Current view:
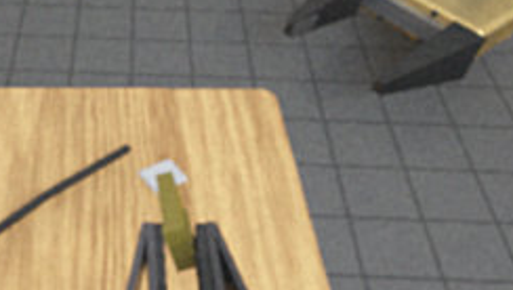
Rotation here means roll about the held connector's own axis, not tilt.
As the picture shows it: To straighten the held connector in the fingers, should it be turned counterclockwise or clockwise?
Clockwise
